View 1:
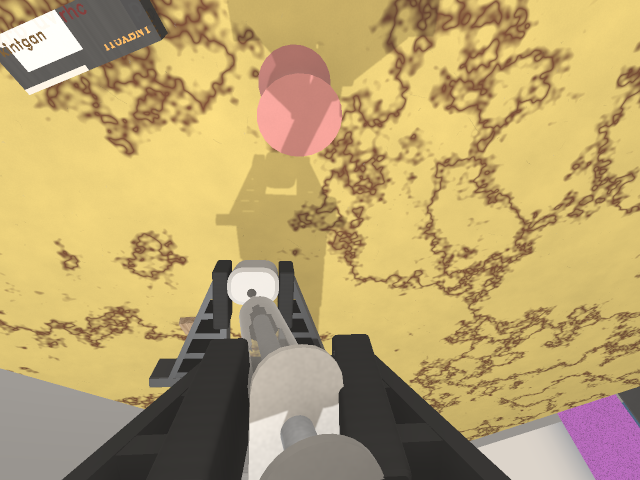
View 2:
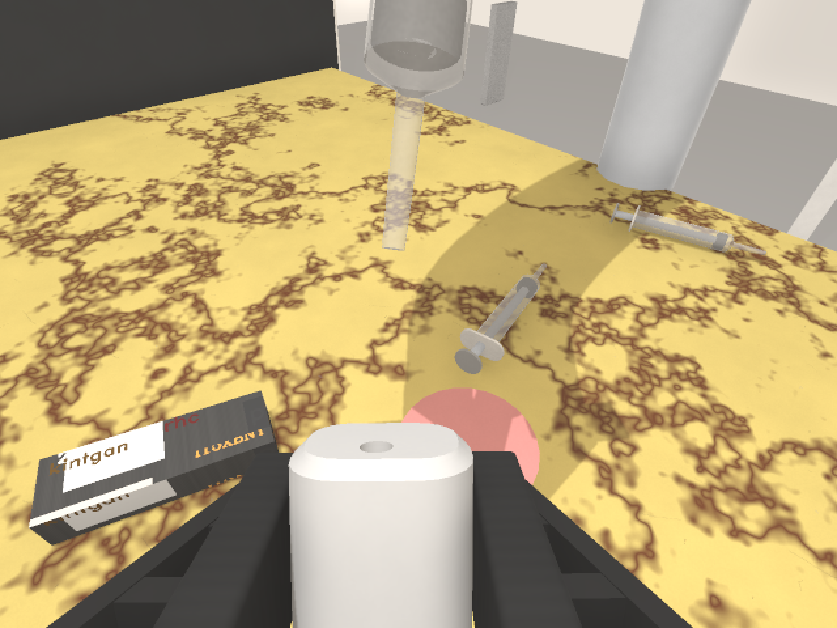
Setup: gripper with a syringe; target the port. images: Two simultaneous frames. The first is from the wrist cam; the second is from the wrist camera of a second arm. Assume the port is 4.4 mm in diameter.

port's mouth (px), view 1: (251, 293)
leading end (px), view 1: (253, 299)
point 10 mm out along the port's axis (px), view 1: (250, 298)
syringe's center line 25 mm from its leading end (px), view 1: (259, 316)
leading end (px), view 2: (393, 248)
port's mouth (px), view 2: (376, 446)
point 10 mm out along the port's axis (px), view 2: (375, 371)
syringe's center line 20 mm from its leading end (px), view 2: (410, 97)
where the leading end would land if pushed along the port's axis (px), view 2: (394, 438)
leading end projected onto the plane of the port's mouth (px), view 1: (256, 286)
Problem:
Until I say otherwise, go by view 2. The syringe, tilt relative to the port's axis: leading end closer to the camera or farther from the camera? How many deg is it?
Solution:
0°
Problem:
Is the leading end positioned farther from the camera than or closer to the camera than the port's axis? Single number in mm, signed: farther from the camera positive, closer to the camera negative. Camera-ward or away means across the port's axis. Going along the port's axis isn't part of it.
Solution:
2.9
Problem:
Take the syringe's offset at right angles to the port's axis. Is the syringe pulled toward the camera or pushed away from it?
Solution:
pushed
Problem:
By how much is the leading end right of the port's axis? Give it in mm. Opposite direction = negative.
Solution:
2.4
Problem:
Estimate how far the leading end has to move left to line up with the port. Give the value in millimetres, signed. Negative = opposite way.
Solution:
2.4
